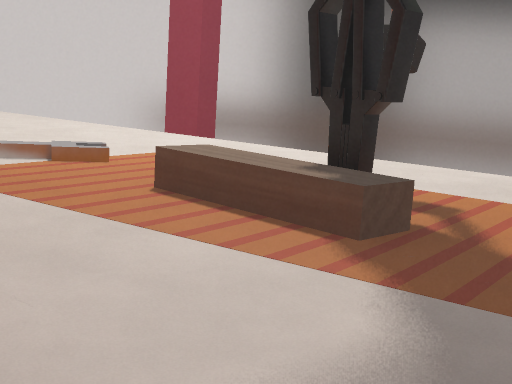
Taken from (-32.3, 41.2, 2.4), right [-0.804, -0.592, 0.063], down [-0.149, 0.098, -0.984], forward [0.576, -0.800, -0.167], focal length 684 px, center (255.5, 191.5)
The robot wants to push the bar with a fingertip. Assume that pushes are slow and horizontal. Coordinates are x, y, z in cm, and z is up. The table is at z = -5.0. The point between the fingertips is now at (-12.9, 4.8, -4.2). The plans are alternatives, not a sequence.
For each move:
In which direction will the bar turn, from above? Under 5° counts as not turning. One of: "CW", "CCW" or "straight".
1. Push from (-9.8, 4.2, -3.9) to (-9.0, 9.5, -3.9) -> CCW
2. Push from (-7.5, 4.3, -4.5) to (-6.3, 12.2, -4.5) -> CCW
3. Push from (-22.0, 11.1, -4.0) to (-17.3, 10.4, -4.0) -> straight
